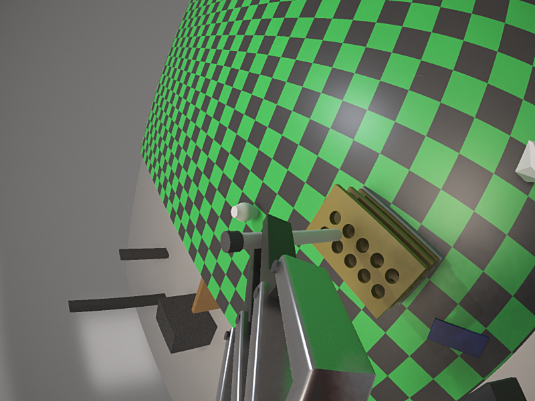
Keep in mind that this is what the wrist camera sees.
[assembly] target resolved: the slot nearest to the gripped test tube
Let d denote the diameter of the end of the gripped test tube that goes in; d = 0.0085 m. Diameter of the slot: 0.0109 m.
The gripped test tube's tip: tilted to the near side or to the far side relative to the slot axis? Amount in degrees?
3.9 degrees to the near side

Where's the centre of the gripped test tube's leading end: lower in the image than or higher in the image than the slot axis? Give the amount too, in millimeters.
1.9 mm lower
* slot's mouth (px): [348, 231]
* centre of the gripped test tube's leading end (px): [337, 234]
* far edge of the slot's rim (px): [342, 231]
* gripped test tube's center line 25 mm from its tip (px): [313, 236]
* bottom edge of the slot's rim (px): [348, 238]
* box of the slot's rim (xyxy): [342, 223, 354, 238]
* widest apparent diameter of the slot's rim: 15 px
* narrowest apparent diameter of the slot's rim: 12 px
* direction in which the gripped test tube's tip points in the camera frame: [0.79, 0.03, 0.61]
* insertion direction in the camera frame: [0.75, 0.04, 0.66]
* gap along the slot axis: 14.0 mm
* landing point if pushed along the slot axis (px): [348, 233]
